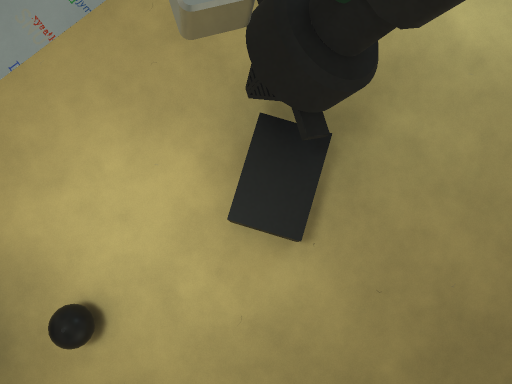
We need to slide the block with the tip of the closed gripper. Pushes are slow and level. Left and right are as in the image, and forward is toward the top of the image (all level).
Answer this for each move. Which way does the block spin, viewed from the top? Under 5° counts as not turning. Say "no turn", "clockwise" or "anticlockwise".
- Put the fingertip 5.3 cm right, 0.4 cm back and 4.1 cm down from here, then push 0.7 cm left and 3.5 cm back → clockwise
